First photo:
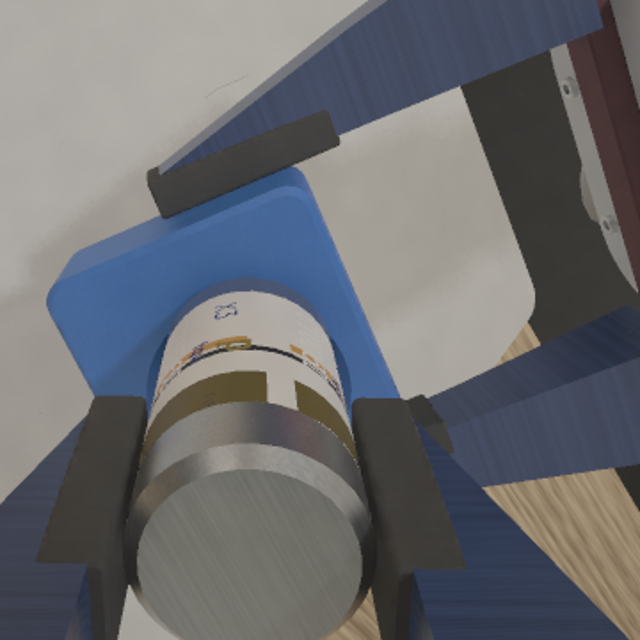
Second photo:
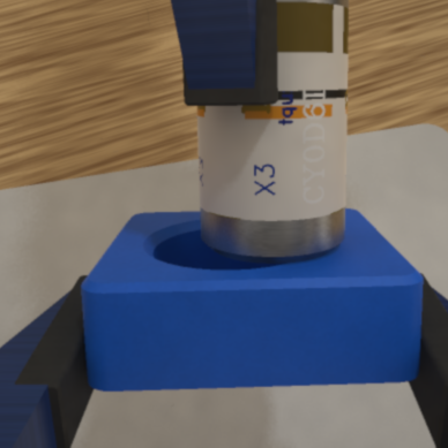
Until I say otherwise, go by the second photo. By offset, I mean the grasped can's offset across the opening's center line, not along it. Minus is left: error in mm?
8.5 mm

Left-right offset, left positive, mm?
-8.5 mm

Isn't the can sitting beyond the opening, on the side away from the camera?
No

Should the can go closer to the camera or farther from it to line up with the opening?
Farther

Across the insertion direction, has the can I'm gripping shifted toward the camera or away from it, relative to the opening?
It has shifted toward the camera.
